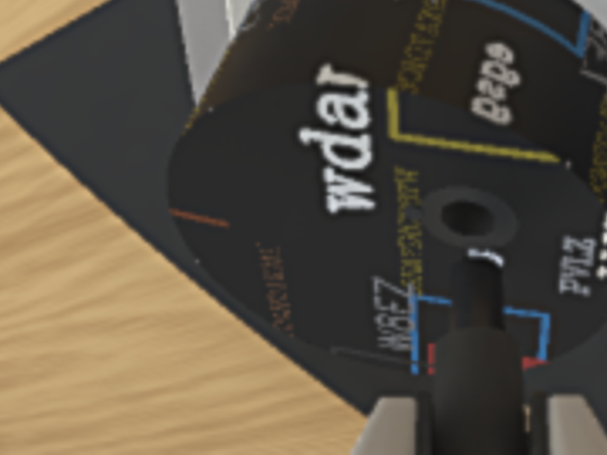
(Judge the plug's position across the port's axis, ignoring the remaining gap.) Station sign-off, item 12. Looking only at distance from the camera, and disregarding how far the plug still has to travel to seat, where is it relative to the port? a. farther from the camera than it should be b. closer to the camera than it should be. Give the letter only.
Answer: a

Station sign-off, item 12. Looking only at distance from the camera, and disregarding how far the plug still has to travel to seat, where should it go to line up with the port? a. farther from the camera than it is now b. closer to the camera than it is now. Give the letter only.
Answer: b

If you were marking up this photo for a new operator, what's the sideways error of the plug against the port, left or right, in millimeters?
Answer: Right, 2.0 mm

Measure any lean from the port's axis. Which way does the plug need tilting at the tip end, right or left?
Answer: Right
